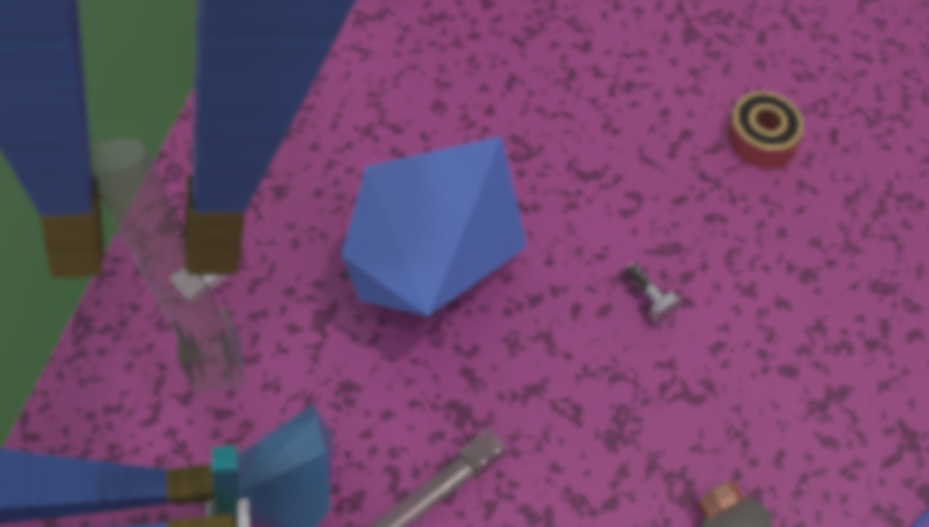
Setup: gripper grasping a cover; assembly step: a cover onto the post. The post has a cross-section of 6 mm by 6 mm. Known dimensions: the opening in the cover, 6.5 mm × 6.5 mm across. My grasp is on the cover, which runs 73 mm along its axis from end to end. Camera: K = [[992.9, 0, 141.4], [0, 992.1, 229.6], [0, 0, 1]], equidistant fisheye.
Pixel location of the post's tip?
(224, 457)
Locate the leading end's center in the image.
(218, 366)
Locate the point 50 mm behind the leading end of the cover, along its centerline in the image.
(155, 237)
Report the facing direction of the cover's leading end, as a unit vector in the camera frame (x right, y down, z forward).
[0.27, 0.54, 0.80]
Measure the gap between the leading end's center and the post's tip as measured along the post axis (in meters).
0.0326 m
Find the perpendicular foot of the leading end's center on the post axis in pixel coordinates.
(220, 399)
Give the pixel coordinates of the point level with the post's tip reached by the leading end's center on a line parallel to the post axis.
(222, 428)
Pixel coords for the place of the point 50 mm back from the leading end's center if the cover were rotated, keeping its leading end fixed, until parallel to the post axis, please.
(209, 229)
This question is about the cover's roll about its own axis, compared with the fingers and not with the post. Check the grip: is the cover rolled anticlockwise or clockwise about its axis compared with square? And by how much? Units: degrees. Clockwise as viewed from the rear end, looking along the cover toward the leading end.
0°
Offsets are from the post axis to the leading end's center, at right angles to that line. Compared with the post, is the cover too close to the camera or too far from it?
Too far
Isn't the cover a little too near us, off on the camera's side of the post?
No
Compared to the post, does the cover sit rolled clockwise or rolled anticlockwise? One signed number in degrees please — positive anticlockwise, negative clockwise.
0
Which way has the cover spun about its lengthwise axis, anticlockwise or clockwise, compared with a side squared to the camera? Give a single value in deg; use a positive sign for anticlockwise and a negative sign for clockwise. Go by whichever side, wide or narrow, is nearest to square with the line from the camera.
-20
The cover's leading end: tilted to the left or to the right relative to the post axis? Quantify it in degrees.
right, 10°
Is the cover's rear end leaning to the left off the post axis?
yes
